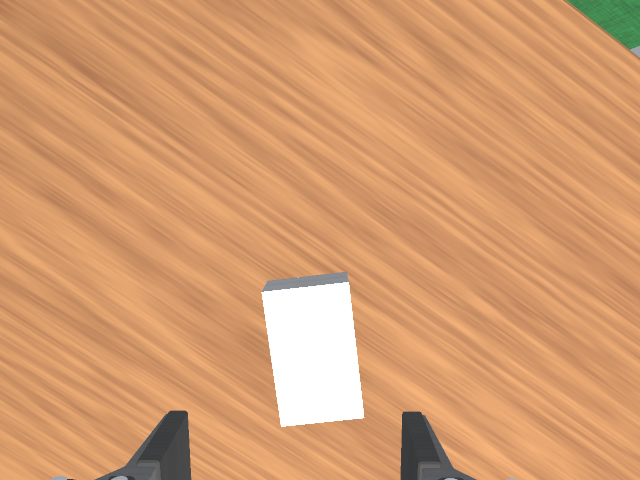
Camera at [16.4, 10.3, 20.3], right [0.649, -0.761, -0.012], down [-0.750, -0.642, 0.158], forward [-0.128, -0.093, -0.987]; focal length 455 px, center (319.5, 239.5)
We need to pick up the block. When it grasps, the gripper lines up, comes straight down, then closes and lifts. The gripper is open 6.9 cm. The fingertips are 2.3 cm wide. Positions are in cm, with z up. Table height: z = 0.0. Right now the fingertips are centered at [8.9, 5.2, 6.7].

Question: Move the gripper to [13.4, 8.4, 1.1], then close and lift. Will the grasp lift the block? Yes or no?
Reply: No
